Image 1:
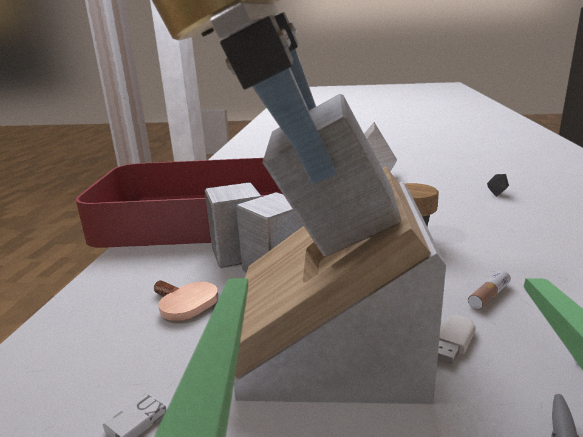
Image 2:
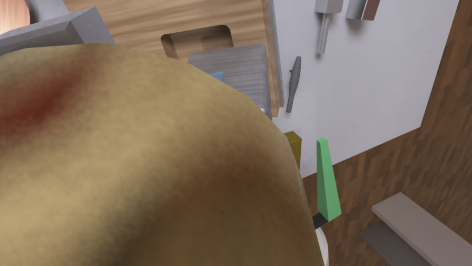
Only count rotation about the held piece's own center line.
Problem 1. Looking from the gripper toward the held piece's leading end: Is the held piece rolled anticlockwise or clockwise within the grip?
Clockwise

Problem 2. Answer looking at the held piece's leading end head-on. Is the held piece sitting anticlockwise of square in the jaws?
Yes

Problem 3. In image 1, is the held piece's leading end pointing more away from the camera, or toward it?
Away

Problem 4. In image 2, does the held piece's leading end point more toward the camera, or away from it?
Away
